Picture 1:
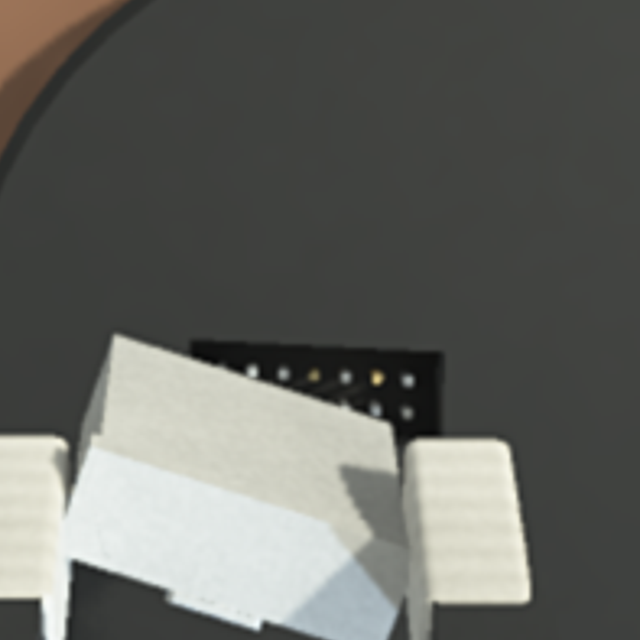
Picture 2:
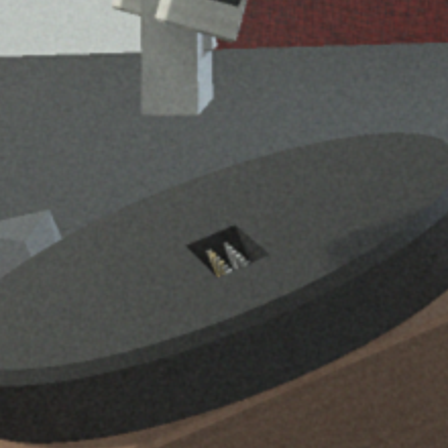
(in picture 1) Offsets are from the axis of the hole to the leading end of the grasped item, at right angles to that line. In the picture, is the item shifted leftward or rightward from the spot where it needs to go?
It's shifted leftward.

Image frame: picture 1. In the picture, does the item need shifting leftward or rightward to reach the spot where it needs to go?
It needs shifting rightward.

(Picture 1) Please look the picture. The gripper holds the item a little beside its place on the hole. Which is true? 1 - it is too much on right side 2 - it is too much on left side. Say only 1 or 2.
2

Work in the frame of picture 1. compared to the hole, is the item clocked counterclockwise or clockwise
clockwise

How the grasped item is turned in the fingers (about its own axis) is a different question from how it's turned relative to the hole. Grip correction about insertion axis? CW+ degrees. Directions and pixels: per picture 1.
-19°

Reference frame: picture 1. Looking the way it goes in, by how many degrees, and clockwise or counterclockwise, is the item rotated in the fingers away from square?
It's rotated 19° clockwise away from square.

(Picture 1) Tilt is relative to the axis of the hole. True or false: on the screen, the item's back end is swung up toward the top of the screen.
False

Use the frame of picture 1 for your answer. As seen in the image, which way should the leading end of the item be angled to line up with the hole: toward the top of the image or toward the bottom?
bottom
